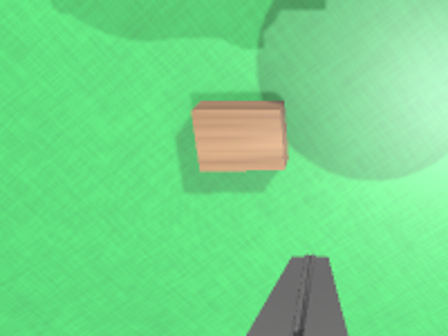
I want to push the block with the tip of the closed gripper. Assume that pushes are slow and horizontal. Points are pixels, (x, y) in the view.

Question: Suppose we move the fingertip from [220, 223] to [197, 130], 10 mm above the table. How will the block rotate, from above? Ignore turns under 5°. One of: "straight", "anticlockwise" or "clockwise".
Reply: clockwise
